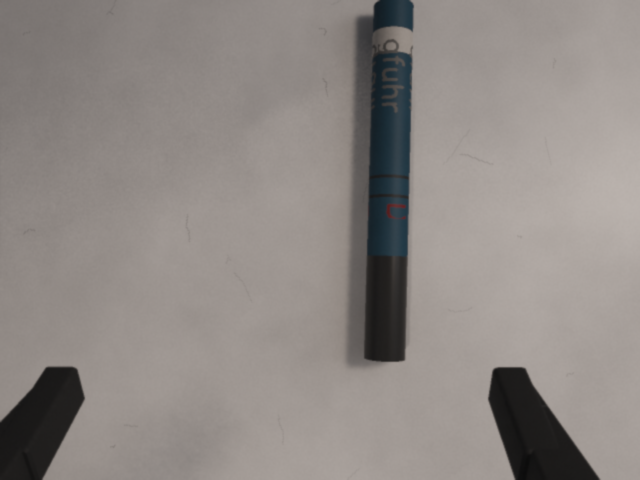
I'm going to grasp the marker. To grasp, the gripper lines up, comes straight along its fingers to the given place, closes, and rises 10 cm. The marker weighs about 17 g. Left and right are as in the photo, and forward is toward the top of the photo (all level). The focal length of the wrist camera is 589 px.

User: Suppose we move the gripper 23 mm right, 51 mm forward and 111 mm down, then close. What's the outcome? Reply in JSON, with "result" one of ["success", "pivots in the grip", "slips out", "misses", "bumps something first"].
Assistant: {"result": "success"}

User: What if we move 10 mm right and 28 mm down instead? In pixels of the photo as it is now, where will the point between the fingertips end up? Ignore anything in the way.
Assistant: (331, 361)

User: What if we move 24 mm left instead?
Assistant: (168, 382)

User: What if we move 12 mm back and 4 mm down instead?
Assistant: (285, 437)

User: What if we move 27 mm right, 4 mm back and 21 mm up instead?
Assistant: (434, 433)

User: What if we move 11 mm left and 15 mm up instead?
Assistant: (219, 399)

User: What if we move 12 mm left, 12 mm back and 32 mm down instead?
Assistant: (246, 405)

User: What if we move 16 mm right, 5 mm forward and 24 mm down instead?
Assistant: (358, 341)
